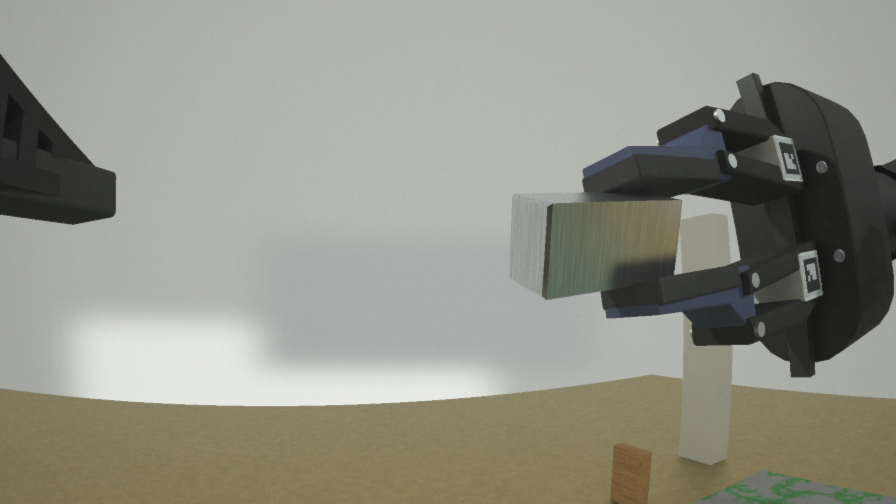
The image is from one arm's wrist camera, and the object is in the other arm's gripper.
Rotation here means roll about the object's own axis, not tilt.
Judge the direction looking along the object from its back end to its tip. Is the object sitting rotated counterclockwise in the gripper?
yes
